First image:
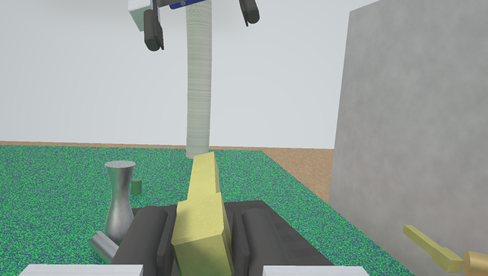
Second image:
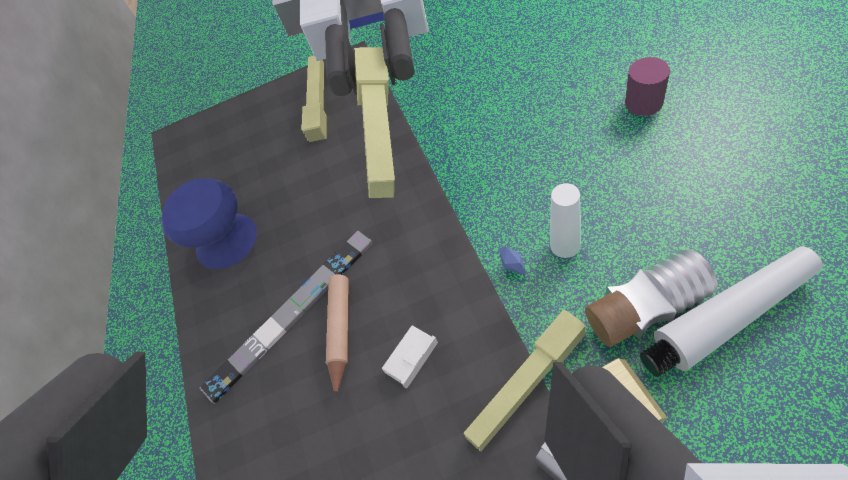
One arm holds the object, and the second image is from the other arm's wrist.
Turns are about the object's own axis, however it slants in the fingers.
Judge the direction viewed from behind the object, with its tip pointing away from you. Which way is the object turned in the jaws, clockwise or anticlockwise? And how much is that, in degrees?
16.0 degrees anticlockwise

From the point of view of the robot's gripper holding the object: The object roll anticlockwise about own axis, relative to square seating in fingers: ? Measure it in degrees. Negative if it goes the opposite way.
+16.0

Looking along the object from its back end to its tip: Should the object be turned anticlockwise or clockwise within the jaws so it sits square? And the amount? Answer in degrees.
16.0 degrees clockwise
